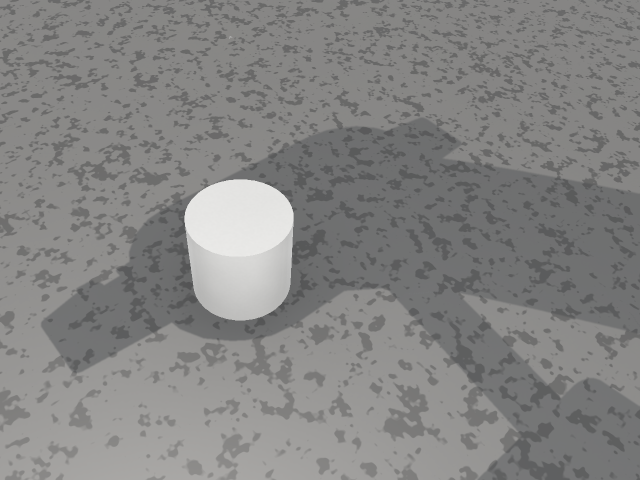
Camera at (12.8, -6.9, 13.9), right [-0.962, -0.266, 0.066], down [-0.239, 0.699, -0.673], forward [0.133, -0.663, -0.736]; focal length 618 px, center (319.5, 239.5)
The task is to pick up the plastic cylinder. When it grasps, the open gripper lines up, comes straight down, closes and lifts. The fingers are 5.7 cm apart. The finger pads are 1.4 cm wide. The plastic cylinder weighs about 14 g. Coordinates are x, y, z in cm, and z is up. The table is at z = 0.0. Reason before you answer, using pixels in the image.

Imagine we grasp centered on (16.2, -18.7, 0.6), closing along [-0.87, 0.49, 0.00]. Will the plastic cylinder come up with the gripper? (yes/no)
Open fingertips: (224, 186) and (359, 293)
Their height above the table: 0.6 cm
Way in: clear.
The fingers overlap it by 2.1 cm from their tips.
They meet a corner or a slope.
That's too steep for friction to hold.
Answer: no
